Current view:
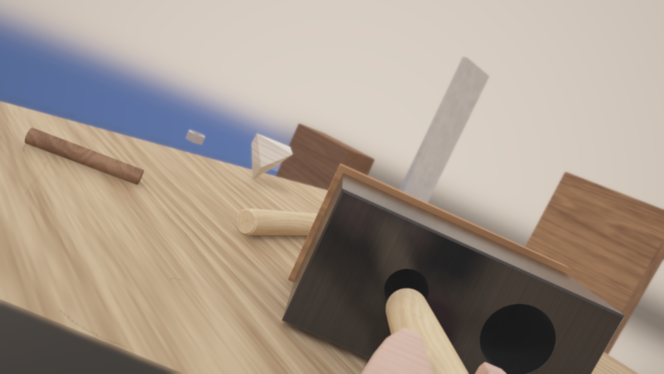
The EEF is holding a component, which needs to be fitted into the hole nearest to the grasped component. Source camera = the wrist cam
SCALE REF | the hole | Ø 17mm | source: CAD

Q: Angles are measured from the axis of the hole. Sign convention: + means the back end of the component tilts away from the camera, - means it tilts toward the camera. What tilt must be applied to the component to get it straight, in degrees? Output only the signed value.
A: +7
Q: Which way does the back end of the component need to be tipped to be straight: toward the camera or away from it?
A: The back end needs to be tipped away from the camera.
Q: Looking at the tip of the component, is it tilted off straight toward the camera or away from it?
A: Away
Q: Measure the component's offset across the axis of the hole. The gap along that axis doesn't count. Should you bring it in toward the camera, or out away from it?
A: In toward the camera
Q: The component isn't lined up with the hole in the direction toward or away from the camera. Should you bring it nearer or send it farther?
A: Nearer
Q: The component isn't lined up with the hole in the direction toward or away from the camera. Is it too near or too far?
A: Too far
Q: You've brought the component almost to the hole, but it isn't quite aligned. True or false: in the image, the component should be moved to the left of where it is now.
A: False
